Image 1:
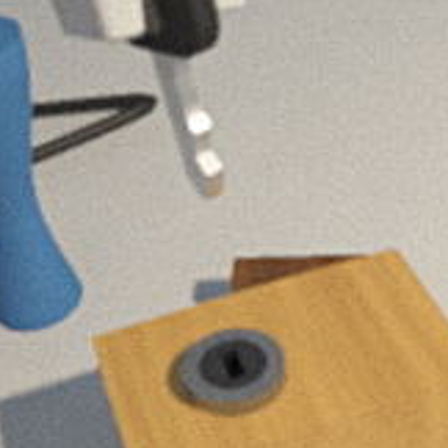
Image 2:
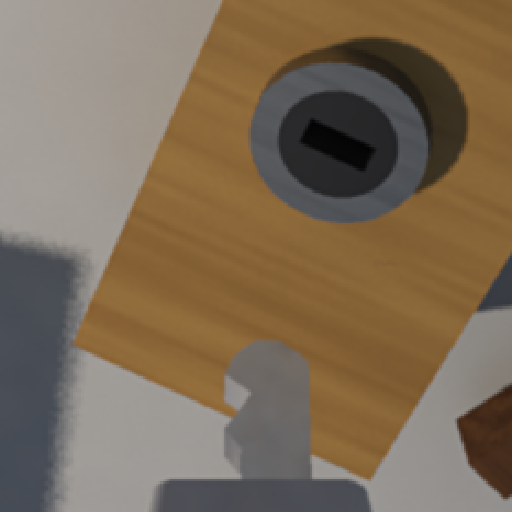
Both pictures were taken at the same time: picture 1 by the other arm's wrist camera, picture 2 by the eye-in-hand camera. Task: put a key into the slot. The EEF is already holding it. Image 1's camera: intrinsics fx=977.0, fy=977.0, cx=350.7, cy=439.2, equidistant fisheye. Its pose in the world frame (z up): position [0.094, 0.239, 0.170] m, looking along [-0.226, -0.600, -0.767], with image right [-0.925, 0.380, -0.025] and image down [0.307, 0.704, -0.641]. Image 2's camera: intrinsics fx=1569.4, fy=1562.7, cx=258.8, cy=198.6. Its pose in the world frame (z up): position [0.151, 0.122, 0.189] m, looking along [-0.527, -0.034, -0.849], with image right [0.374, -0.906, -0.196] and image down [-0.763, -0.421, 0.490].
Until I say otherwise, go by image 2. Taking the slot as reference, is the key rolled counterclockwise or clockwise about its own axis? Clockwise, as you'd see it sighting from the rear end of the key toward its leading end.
Counterclockwise

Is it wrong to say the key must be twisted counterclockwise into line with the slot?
Yes

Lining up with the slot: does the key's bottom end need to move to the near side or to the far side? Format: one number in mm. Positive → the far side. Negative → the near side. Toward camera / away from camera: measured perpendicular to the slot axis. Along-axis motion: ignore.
-0.7

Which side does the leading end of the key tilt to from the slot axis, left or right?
Left

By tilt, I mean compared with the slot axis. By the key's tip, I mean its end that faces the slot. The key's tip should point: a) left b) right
b

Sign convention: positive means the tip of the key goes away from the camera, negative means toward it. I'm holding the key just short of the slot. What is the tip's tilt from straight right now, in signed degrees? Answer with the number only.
4

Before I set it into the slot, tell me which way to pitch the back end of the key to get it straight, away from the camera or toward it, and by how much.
Away from the camera by 4°

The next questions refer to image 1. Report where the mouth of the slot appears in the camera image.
(233, 363)

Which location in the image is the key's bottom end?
(211, 195)

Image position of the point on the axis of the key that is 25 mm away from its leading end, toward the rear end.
(170, 54)

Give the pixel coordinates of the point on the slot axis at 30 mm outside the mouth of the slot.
(213, 238)

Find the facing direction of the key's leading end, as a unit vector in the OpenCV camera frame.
[0.17, 0.71, 0.68]

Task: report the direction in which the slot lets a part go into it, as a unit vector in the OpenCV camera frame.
[0.02, 0.64, 0.77]

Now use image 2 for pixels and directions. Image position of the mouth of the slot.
(337, 145)

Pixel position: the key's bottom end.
(267, 353)

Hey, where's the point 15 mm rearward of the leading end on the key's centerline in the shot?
(265, 459)

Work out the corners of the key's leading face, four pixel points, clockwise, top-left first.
(255, 339), (280, 340), (278, 366), (254, 365)

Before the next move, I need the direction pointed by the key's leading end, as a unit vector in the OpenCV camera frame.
[0.02, -0.48, 0.88]

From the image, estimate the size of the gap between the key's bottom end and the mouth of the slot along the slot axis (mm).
38.5 mm

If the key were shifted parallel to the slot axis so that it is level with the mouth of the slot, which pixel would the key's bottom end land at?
(335, 150)

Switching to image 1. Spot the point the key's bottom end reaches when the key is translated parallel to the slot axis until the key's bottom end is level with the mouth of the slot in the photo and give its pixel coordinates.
(236, 362)

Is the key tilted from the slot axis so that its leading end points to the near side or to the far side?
Near side
